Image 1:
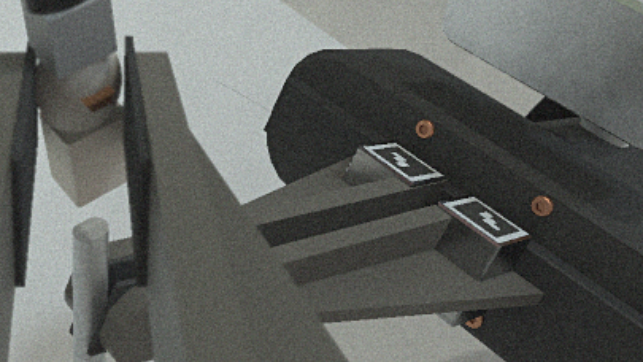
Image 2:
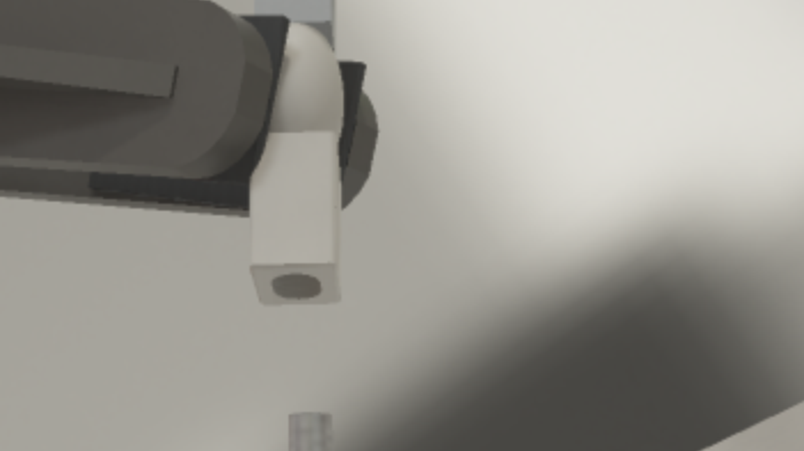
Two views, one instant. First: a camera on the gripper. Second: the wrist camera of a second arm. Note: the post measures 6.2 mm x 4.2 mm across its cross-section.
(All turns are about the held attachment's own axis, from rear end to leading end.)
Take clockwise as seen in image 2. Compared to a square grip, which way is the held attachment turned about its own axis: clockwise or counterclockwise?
Clockwise
